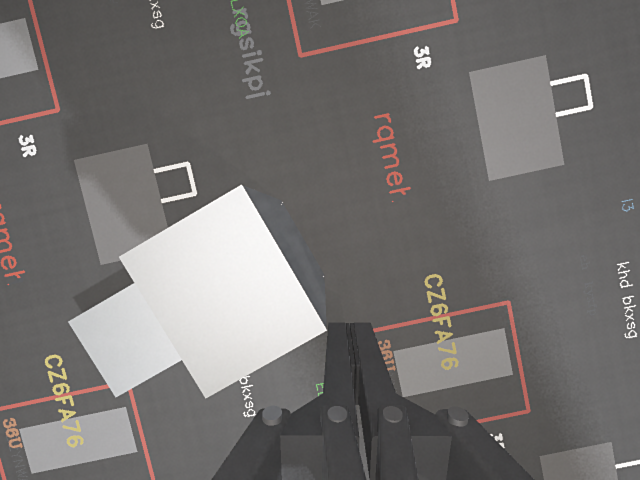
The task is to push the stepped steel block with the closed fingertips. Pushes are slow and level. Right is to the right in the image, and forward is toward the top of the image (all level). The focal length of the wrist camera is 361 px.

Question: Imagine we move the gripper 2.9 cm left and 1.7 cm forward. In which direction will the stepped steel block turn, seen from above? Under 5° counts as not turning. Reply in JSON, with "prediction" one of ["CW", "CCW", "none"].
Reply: {"prediction": "none"}

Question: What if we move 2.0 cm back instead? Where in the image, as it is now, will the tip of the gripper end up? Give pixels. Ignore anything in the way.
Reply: (348, 392)
